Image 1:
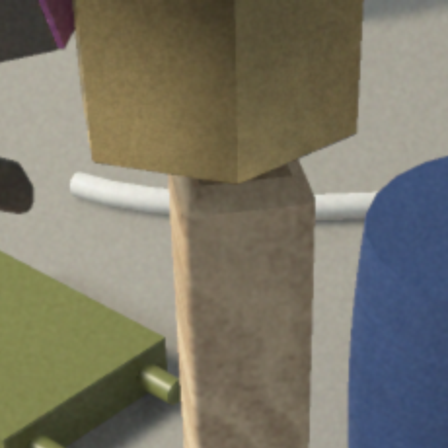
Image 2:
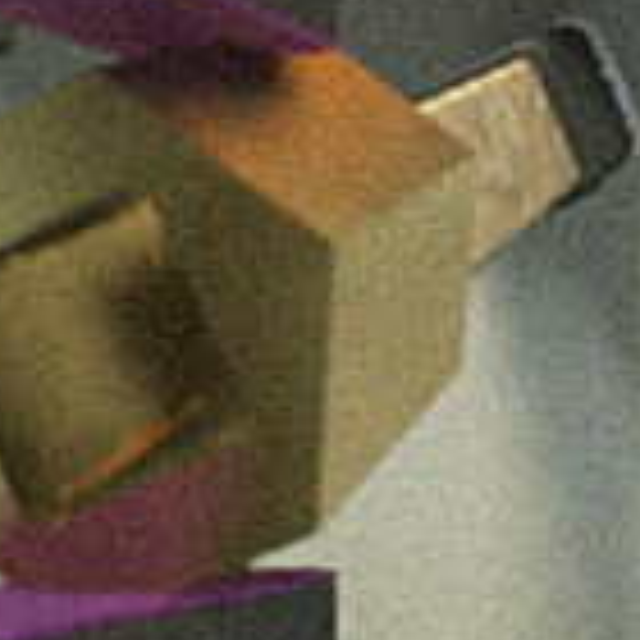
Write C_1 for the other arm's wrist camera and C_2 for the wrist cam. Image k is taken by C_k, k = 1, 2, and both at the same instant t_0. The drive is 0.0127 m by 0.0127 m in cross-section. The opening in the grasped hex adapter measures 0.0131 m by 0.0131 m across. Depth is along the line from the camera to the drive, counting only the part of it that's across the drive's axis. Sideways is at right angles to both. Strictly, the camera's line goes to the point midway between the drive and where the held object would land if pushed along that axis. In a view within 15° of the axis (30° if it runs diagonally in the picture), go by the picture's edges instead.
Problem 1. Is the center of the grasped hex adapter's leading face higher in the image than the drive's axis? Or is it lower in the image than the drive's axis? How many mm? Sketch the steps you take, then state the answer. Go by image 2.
Leading end at (287,241), drive at (315,263)
Gap along the axis ≈ 4.3 mm
Pushed straight on, it lands at (306,230)
Its miss has a component of 32.3 px up in the image
Scale that way ≈ 15.32 px/mm
Offset = 32.3 / 15.32 = 2.1 mm
Answer: 2.1 mm higher
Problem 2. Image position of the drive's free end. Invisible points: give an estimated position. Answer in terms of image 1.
(238,159)
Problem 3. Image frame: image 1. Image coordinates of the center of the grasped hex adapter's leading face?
(214,117)
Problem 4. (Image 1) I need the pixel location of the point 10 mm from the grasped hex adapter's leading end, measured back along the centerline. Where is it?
(210,9)
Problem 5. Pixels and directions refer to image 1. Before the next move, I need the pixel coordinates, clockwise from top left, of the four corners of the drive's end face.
(177,140), (282,128), (303,179), (191,191)
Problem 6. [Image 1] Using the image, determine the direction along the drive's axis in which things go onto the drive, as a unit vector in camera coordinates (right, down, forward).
[0.05, 0.74, 0.67]
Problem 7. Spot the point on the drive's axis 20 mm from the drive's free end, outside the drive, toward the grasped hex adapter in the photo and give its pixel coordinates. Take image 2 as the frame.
(217,326)
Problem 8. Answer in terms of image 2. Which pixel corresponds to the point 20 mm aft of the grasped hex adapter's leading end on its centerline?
(183,302)
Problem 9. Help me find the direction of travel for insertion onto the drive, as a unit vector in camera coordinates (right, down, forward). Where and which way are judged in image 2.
[0.25, -0.25, 0.94]
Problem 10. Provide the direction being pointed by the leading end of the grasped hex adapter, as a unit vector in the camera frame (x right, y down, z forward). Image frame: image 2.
[0.24, -0.25, 0.94]
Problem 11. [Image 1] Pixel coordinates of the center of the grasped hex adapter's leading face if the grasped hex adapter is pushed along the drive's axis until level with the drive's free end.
(215,159)
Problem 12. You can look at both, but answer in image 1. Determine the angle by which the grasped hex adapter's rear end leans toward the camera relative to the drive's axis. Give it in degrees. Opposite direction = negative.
0
